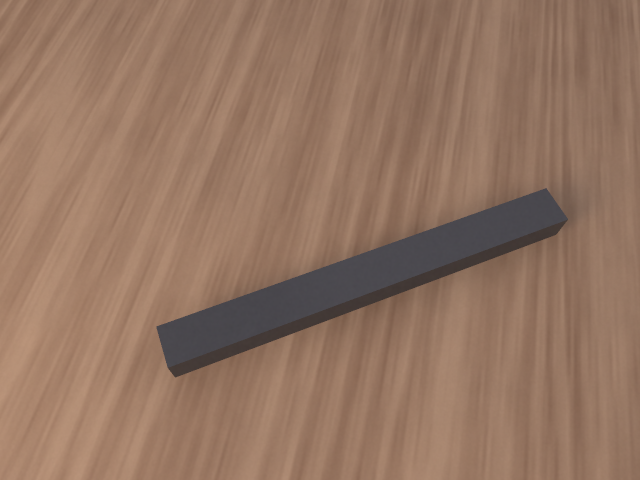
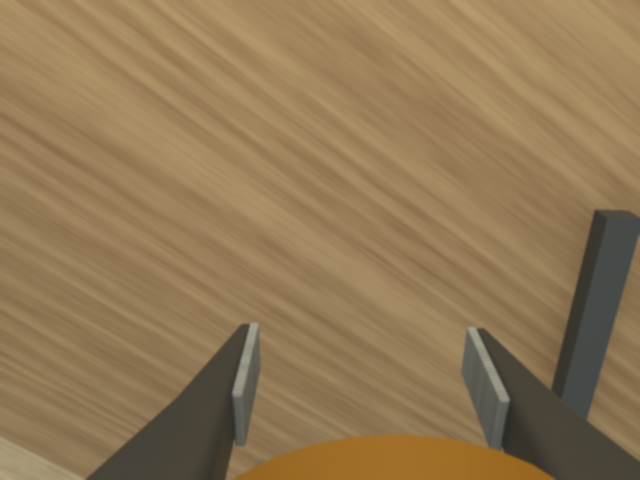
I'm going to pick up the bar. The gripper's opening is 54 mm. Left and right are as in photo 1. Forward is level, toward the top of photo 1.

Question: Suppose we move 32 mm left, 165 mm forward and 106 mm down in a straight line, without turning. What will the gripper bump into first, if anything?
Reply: Nothing
